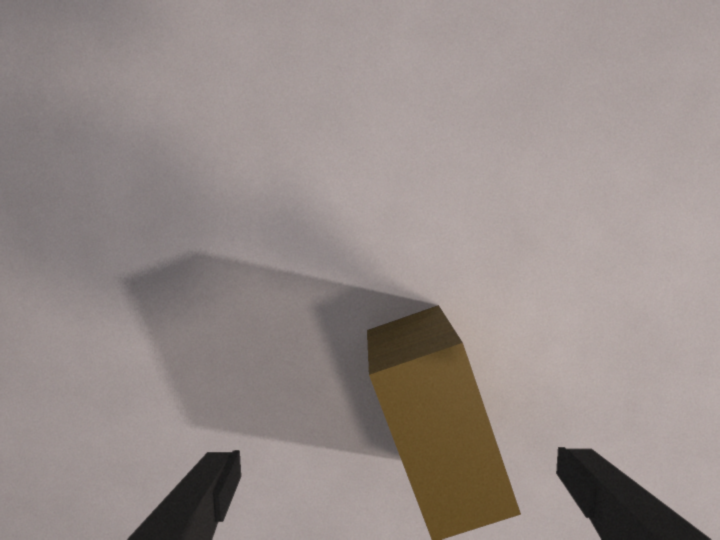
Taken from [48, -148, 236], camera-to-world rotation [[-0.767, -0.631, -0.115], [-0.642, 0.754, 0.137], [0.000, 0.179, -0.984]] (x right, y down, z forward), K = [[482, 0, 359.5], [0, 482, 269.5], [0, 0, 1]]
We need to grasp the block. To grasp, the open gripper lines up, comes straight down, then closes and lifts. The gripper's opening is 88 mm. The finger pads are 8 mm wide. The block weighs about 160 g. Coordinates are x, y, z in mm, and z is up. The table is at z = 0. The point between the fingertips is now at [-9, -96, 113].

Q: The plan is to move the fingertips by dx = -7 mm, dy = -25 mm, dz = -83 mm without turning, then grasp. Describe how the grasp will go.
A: It slips out as the fingers close.

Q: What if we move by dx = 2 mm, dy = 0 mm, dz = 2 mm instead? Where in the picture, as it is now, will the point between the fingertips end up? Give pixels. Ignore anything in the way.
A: [394, 462]

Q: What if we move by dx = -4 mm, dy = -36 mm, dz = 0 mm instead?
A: [495, 378]

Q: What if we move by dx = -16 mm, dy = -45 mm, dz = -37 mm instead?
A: [508, 336]
